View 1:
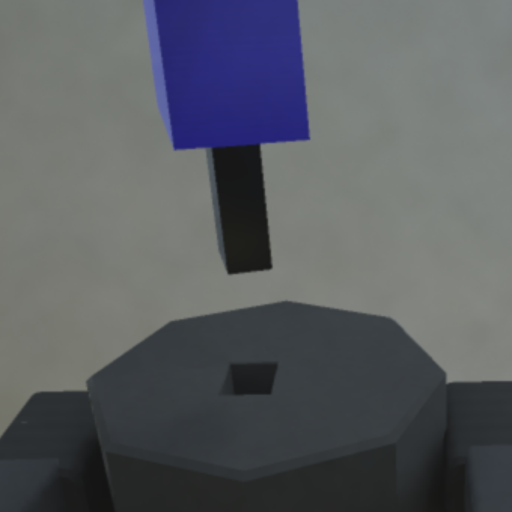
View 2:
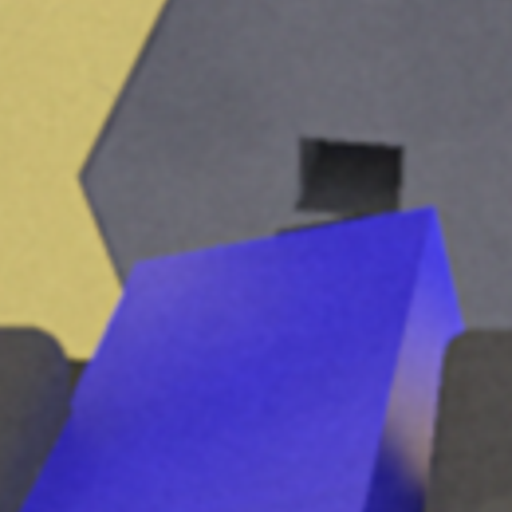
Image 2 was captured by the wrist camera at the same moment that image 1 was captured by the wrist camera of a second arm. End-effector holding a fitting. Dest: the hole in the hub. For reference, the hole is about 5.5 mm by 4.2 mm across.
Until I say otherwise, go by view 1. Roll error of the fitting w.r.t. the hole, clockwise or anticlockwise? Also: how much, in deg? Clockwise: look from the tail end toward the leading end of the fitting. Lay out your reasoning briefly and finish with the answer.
Across its leading end, its midline runs from [223, 264] to [267, 259]
Matched to the hole, that would run from [223, 261] to [267, 261]
So it's rolled about 17° anticlockwise
Answer: anticlockwise, 17°

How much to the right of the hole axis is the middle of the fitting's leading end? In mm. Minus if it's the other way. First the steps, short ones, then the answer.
Leading end at [245, 261], hole at [249, 377]
Gap along the axis ≈ 10.7 mm
Pushed straight in, it lands at [258, 376]
Its miss has a component of 8.9 px to the right
Scale that way ≈ 11.95 px/mm
Offset = 8.9 / 11.95 = 0.7 mm
Answer: 0.7

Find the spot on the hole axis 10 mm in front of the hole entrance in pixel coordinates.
[236, 270]

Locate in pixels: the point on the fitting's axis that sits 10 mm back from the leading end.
[231, 137]

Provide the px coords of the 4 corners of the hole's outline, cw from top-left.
[230, 363], [278, 362], [270, 393], [219, 394]

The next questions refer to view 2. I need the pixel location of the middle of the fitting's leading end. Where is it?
[333, 252]

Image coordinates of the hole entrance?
[349, 178]

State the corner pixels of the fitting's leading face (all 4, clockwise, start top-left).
[276, 228], [372, 210], [388, 275], [293, 293]

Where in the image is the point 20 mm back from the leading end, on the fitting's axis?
[287, 398]

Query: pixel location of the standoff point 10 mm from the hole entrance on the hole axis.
[331, 234]

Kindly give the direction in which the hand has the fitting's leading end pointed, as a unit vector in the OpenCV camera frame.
[-0.10, -0.32, 0.94]

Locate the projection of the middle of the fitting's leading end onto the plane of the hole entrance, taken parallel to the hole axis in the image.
[351, 191]

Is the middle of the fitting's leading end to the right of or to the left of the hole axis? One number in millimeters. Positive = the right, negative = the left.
0.3

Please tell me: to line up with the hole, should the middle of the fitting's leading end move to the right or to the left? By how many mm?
left, 0.3 mm
